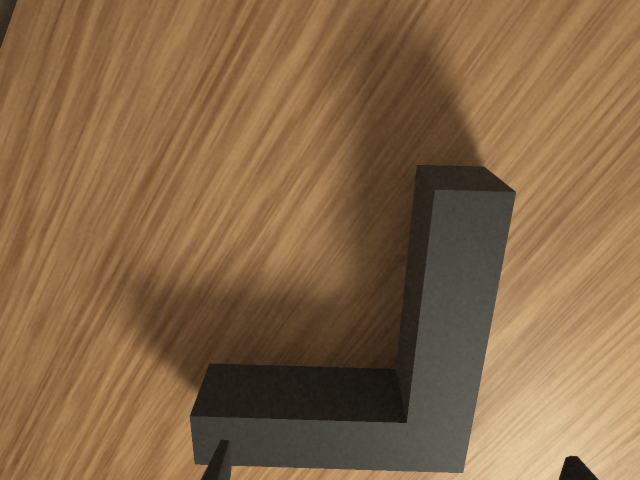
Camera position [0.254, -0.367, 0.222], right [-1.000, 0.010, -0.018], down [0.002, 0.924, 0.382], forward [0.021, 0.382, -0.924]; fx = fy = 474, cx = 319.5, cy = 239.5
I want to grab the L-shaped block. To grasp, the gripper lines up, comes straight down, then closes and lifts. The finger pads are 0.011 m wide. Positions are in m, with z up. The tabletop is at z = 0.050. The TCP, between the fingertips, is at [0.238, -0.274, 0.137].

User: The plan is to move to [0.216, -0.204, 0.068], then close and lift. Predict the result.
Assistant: A finger hits the L-shaped block on the way in.

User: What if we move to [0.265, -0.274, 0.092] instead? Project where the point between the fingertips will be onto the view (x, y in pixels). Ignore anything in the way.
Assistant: [296, 349]

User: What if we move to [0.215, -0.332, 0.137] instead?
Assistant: [531, 241]
